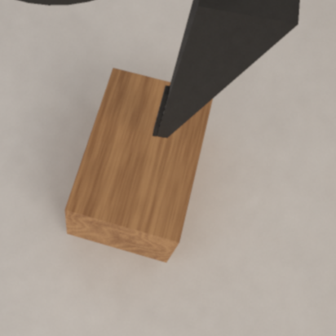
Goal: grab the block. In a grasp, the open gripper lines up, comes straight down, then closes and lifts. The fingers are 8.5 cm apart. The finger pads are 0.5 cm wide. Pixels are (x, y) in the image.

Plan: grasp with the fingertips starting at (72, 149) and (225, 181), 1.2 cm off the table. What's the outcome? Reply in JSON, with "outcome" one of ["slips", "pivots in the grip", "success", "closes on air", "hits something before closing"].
{"outcome": "success"}
